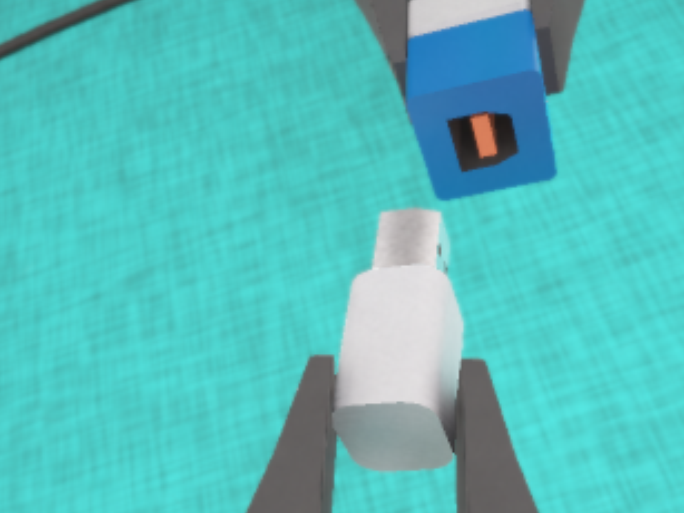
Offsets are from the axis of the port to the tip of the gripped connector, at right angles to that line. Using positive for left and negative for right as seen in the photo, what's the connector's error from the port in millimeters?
+8.8 mm

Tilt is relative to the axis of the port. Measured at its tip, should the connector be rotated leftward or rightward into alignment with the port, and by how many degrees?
Leftward, 5°

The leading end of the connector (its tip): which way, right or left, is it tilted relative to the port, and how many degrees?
Right, 5°

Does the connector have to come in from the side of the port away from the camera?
Yes

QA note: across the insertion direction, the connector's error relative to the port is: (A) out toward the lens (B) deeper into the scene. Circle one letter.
B

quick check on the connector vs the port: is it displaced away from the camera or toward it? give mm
away from the camera, 4.0 mm
